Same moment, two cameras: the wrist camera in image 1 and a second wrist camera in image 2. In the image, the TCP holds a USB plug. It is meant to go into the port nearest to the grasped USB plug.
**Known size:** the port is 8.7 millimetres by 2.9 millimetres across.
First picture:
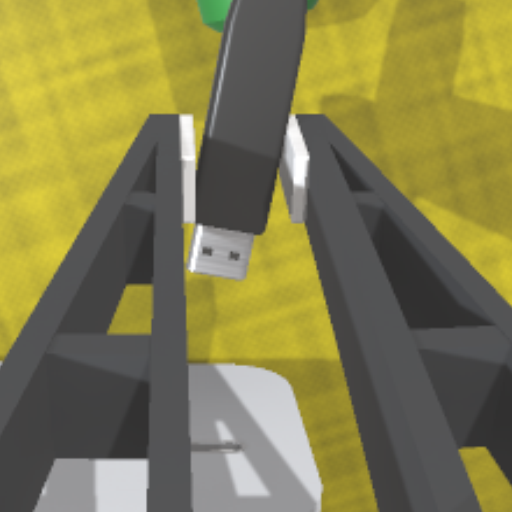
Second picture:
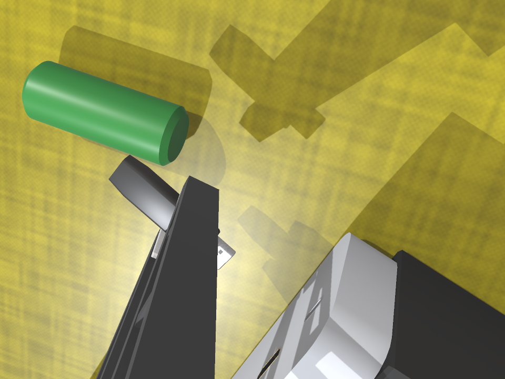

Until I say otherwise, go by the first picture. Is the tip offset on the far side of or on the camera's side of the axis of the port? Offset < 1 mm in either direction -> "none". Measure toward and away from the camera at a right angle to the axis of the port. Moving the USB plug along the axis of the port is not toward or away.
Camera's side

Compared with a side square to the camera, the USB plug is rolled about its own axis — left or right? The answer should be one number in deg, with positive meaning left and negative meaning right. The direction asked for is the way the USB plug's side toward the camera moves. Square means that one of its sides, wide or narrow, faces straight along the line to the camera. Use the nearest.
-6.3

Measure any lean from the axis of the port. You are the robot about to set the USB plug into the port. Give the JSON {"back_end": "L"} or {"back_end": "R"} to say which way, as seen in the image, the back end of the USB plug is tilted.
{"back_end": "R"}

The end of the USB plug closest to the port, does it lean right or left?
It leans left.
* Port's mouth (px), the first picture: (212, 447)
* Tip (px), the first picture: (215, 274)
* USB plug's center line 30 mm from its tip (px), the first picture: (259, 56)
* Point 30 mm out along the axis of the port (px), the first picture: (215, 254)
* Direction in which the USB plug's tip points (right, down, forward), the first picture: [-0.18, 0.97, 0.14]
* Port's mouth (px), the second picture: (313, 309)
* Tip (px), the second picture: (227, 261)
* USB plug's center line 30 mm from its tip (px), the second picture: (145, 190)
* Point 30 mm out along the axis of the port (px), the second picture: (224, 252)
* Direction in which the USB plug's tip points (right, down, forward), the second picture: [0.74, 0.66, 0.08]
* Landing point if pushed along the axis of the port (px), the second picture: (311, 315)
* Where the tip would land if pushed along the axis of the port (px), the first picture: (212, 456)

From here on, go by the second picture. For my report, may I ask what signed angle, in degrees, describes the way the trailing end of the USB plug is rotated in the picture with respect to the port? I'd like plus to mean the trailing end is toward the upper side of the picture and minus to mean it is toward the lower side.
+8.3°

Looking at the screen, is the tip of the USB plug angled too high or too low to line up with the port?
Too low
